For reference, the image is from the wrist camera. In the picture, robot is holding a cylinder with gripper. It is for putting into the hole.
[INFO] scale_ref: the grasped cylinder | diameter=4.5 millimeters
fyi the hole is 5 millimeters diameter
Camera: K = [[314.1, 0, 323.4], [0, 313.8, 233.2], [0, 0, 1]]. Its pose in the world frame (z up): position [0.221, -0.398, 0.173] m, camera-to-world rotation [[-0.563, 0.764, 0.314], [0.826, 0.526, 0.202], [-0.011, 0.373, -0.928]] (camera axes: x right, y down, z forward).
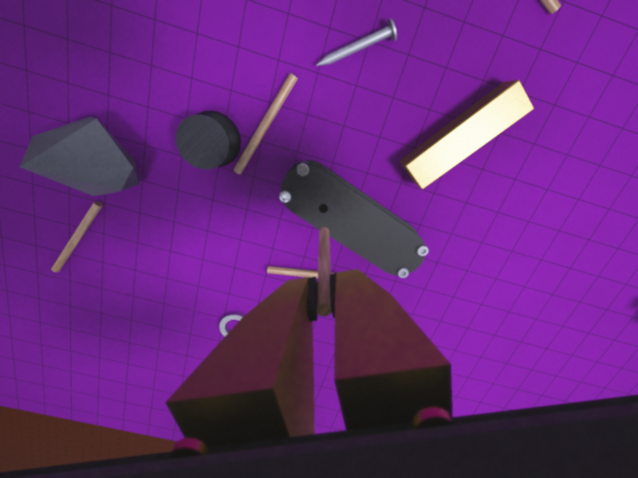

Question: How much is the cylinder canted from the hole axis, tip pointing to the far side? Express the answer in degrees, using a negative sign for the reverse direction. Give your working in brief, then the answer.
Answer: Tip at (324, 231)
50 mm back along its center line: (324, 295)
If it were straight, that would be at (322, 291)
The difference has a component of 4.1 px to the far side
At about 2.8 px/mm, that's 4.1 / 2.8 = 1.5 mm
Its back end leans asin(1.5 / 50) = 2° that way, so its tip points to the near side
Answer: -2
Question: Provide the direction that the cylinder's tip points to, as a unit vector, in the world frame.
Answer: [-0.02, -0.03, -1.00]
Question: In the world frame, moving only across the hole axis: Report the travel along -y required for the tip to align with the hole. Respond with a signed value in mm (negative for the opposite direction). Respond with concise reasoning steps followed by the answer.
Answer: Move right ≈ -0.8 mm, along [-0.54, 0.84, 0.00]
Move to the far side ≈ -2.9 mm, along [0.84, 0.54, 0.00]
y: -0.8 × 0.84 + -2.9 × 0.54 = -2.2 mm
Answer: 2.2
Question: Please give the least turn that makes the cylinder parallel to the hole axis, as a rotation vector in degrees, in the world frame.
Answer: [1, -1, 0]
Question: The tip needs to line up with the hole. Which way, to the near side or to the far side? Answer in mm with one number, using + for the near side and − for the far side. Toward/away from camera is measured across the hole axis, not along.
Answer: 2.9
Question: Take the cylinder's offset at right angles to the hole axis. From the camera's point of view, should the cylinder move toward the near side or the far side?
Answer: Toward the near side.
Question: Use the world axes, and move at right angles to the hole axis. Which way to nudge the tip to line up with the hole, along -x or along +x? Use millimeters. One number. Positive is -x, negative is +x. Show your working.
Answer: Move right ≈ -0.8 mm, along [-0.54, 0.84, 0.00]
Move to the far side ≈ -2.9 mm, along [0.84, 0.54, 0.00]
x: -0.8 × -0.54 + -2.9 × 0.84 = -2.0 mm
Answer: 2.0
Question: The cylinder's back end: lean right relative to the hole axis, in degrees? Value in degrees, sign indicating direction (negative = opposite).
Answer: 1
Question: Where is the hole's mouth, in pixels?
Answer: (323, 208)
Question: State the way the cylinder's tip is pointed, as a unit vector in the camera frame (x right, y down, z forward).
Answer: [0.00, -0.40, 0.92]
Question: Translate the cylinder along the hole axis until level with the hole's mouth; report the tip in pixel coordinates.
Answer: (324, 213)
